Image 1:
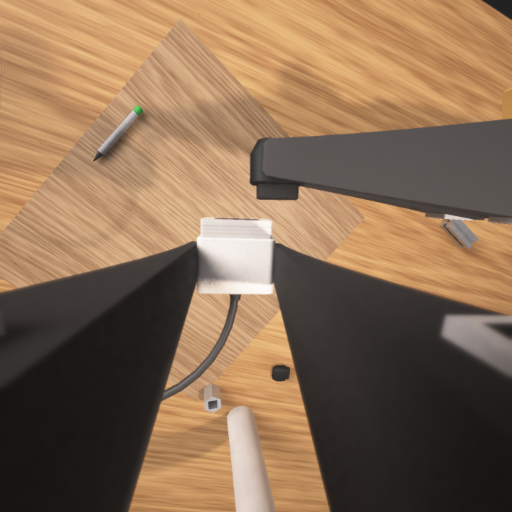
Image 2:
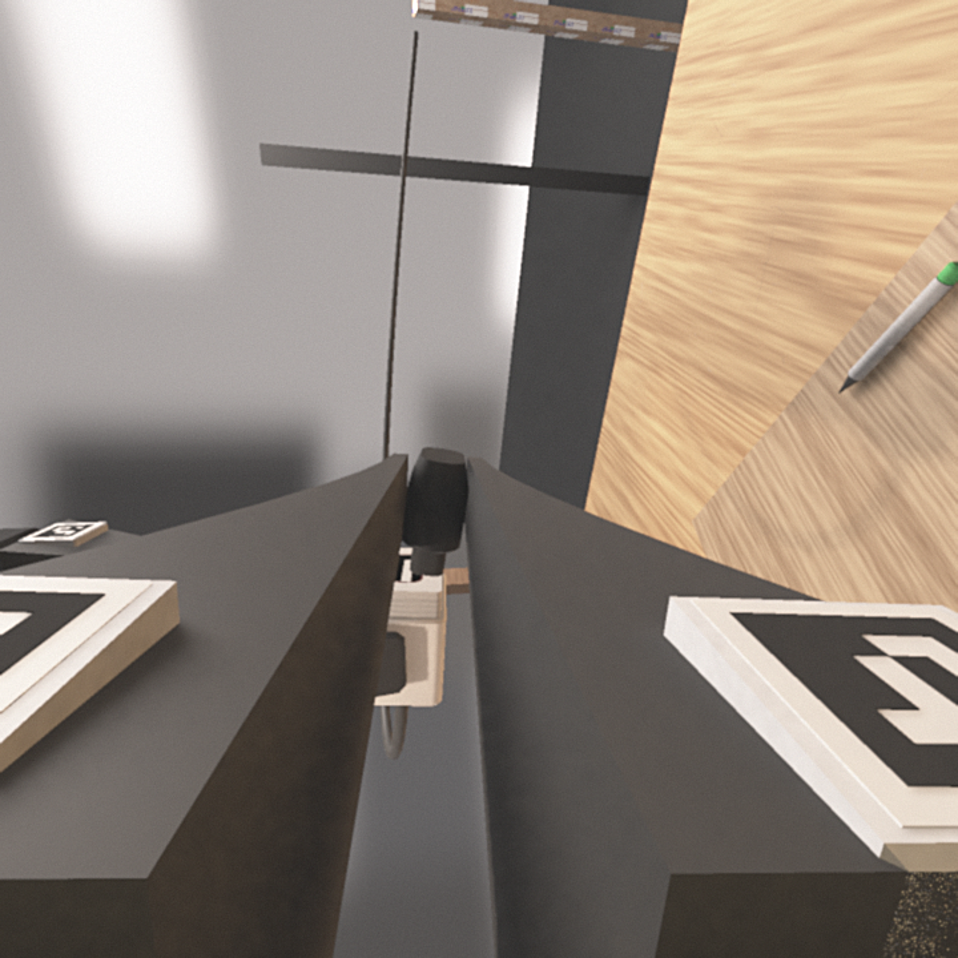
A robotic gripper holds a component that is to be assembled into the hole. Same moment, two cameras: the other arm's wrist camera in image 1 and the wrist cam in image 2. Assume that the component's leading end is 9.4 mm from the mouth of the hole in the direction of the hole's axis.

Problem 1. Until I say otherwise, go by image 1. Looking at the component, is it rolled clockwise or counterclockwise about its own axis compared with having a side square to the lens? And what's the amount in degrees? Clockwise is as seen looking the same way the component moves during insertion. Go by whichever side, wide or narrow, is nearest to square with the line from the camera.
Counterclockwise, 8 deg
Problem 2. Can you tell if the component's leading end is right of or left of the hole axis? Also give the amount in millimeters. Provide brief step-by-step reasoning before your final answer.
Leading end at (277, 199), hole at (237, 219)
Gap along the axis ≈ 9.4 mm
Pushed straight in, it lands at (276, 219)
Its miss has a component of 39.2 px right
Scale that way ≈ 2.18 px/mm
Offset = 39.2 / 2.18 = 18.0 mm
Final answer: Right, 18.0 mm
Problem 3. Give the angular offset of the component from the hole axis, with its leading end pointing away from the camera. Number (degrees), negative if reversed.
-6
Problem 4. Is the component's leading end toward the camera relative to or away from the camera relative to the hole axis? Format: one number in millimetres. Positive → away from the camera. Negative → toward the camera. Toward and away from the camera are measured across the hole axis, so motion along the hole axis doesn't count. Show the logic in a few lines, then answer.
Image 1: leading end at (277, 199), hole at (237, 219)
Image 2: leading end at (427, 560), hole at (407, 567)
Let g be the gap along the axis, d the offset away from image 1's camera, and s the offset to the right in image 1
s ≈ 18.0 mm
In image 1 it looks 9.7 mm out along the axis: 1.0 g + 0.06 d = 9.7
In image 2 it looks 4.6 mm across the axis (right is positive): 0.99 d - 0.12 s = 4.6
Solving: g = 9.3 mm, d = 6.8 mm
Final answer: 6.8
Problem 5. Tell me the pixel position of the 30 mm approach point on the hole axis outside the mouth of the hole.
(238, 148)
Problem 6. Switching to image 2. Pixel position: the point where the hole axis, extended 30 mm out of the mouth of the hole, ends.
(411, 460)
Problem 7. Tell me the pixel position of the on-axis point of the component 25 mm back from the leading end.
(442, 459)
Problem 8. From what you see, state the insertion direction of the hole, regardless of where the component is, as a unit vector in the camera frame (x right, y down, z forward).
[-0.06, 0.97, 0.22]
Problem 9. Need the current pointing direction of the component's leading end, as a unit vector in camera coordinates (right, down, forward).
[-0.16, 0.97, 0.20]
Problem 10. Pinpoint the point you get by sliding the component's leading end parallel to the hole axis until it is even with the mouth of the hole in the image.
(425, 597)
